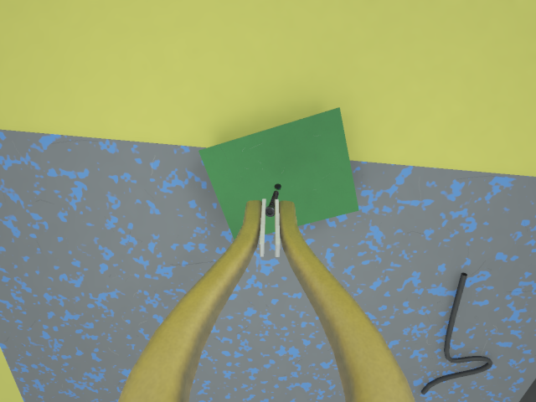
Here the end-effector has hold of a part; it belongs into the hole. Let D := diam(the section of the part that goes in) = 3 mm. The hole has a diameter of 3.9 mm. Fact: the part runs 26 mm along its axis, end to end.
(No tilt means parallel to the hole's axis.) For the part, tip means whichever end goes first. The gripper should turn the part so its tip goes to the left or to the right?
So the tip goes to the left.

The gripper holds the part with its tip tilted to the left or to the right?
The tip is tilted to the right.

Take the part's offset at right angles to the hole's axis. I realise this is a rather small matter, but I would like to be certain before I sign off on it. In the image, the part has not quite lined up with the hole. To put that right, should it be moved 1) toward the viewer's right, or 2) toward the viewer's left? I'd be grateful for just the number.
1

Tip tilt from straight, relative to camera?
2° away from the camera.
